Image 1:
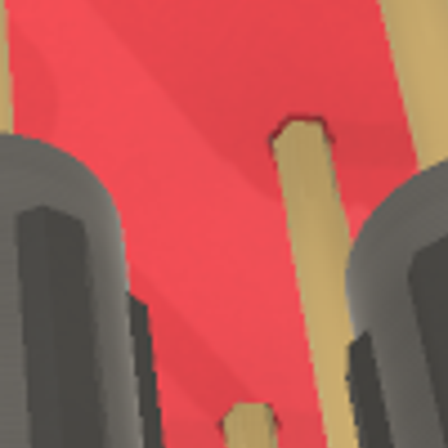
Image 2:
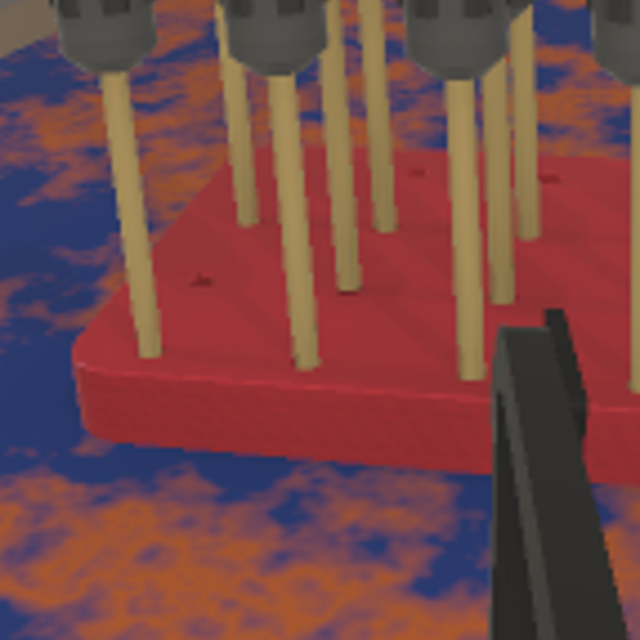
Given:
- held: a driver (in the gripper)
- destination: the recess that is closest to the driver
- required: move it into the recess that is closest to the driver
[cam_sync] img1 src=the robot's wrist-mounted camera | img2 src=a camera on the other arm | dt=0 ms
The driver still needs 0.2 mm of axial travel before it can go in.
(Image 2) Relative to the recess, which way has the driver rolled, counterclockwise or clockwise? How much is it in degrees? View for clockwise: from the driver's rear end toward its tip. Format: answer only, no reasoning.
0 degrees
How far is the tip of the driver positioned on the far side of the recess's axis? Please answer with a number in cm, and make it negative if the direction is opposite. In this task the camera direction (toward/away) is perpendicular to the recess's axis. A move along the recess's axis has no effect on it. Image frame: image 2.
0.02
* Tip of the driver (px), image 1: (300, 141)
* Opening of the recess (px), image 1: (300, 142)
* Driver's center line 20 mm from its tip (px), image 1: (333, 309)
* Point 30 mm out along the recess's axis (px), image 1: (351, 403)
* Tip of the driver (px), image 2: (349, 287)
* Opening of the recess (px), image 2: (349, 288)
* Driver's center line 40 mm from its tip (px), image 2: (331, 62)
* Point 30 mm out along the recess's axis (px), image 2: (336, 122)
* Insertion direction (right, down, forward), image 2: [0.09, 0.87, 0.49]
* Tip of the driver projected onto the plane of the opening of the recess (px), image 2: (349, 288)
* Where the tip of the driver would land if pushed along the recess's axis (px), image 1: (300, 140)
